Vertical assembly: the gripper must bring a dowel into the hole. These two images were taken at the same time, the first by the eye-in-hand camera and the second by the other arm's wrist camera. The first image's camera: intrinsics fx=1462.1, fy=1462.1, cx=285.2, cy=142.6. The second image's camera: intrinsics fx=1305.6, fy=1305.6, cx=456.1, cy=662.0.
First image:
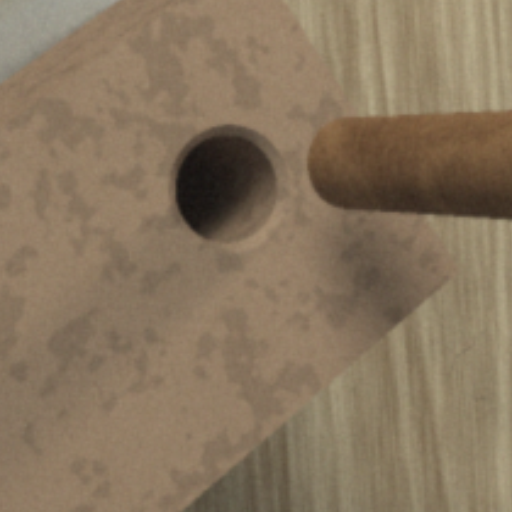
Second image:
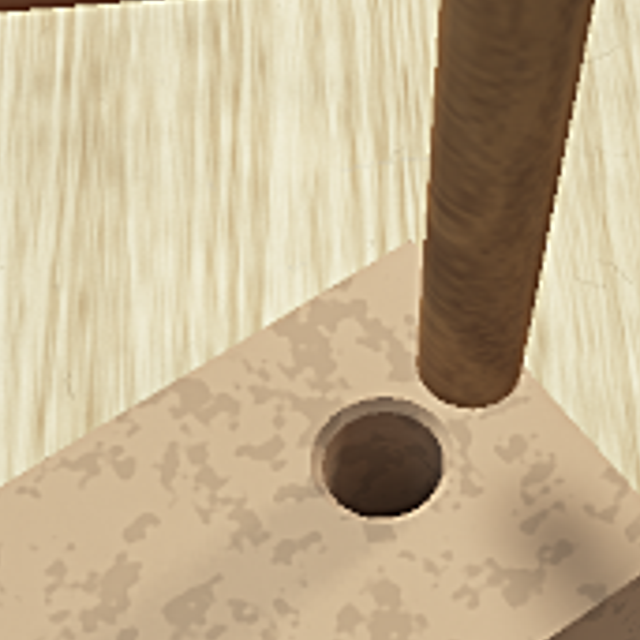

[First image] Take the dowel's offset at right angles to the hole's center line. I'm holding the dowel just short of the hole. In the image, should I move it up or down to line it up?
down
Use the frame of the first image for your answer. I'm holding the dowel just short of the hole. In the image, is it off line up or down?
up
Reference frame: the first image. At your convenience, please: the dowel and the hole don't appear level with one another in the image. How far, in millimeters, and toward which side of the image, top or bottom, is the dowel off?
Toward the top, 3.6 mm
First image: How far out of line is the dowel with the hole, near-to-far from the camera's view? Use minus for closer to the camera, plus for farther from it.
+10.2 mm
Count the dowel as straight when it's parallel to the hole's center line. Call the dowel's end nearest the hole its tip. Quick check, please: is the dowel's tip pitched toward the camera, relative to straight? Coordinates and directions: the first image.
Yes
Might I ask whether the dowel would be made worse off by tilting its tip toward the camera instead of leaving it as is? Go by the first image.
Yes
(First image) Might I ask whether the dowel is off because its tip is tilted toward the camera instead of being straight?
Yes
